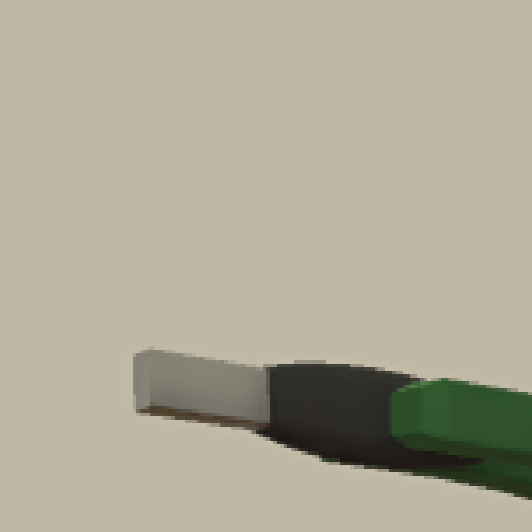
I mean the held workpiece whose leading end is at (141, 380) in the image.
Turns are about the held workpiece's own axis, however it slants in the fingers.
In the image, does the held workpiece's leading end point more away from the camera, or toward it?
toward
